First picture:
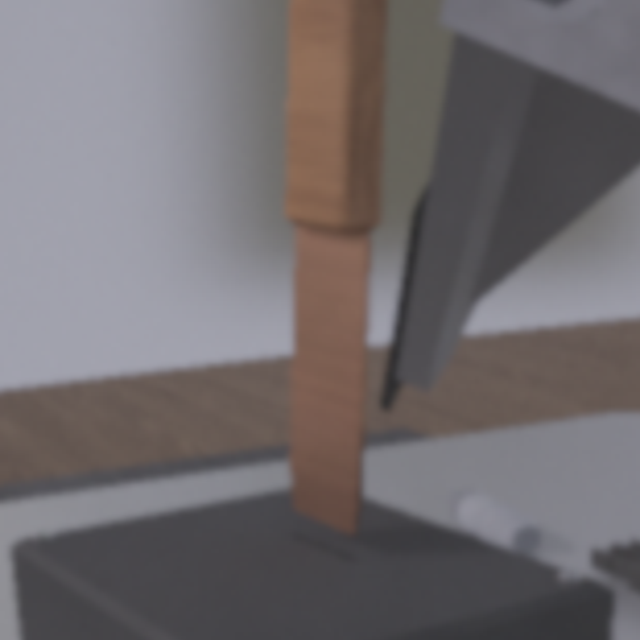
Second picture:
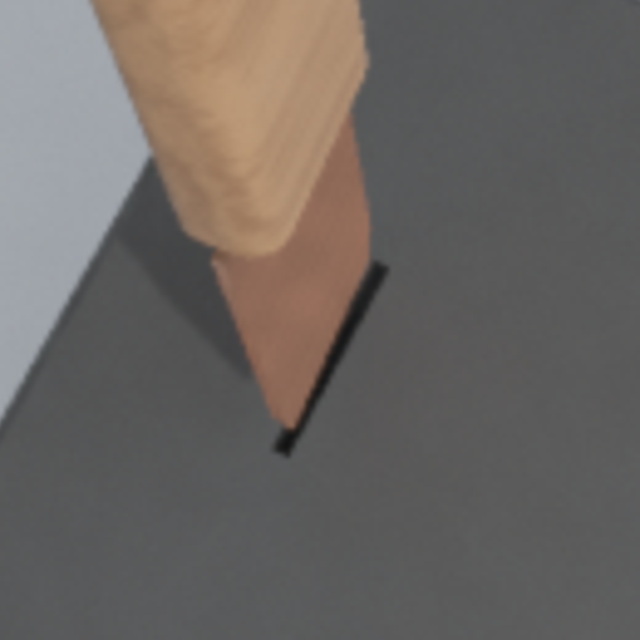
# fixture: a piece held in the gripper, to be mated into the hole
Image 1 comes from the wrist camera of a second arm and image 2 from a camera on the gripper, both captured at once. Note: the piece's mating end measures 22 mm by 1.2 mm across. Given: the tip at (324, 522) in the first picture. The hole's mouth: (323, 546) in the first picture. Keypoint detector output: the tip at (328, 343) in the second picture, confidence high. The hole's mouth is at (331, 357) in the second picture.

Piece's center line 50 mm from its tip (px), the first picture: (331, 263)
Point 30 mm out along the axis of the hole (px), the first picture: (316, 394)
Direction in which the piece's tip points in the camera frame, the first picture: [-0.02, 0.96, 0.28]
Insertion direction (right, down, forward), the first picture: [0.05, 0.97, 0.24]
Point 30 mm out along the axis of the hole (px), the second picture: (308, 291)
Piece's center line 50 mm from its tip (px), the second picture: (282, 169)
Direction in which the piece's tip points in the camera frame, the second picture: [-0.01, 0.31, 0.95]
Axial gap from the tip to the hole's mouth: 5.0 mm
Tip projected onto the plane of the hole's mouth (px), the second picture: (331, 353)
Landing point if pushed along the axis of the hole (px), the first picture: (325, 546)
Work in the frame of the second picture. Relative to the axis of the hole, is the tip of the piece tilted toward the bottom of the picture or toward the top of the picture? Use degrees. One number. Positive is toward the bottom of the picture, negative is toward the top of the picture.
+5
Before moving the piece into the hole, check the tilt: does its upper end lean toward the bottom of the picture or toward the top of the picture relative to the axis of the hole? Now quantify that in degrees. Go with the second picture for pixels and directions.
Up, 5°
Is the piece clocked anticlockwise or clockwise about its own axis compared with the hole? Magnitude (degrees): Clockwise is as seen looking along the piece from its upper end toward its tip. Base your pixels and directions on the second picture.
Anticlockwise, 5°
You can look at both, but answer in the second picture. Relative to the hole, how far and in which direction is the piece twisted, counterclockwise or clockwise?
It's twisted 5° counterclockwise.
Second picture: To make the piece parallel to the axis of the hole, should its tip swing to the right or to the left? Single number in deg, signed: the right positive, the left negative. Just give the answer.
0
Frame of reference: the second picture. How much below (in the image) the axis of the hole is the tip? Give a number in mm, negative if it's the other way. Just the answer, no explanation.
-0.4
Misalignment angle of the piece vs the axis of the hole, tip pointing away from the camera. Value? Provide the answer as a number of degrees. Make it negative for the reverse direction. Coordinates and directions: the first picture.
+2
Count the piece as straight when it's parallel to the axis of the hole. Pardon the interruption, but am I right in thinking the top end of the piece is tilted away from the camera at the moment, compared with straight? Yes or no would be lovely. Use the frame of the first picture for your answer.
No
